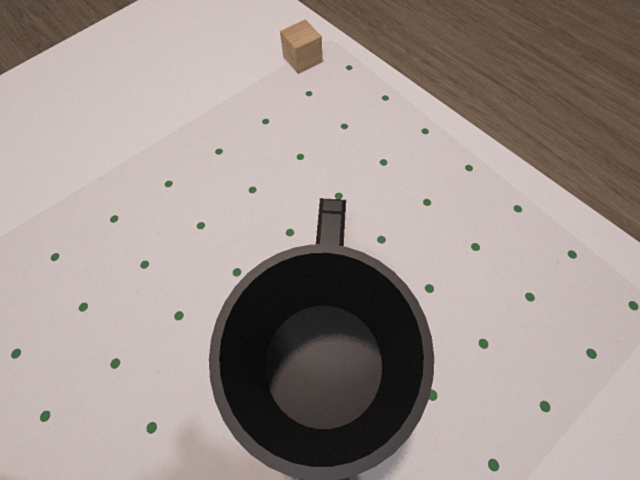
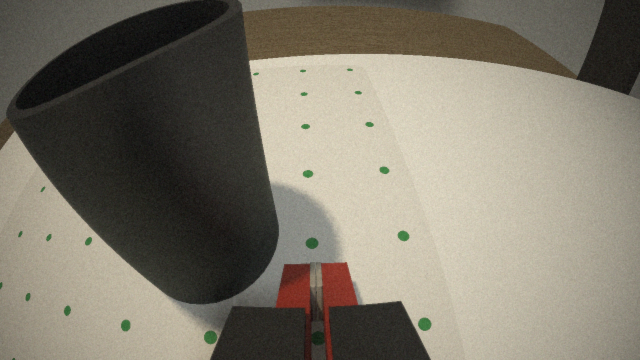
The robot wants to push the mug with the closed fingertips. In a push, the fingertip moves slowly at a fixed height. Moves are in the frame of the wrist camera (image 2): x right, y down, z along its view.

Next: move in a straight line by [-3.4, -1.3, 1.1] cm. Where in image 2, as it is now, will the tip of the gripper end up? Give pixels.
[239, 241]

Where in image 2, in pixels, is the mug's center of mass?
[166, 166]

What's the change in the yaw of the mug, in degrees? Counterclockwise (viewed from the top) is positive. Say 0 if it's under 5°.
0

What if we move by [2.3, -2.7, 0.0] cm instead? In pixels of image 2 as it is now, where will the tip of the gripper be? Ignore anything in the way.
[374, 213]
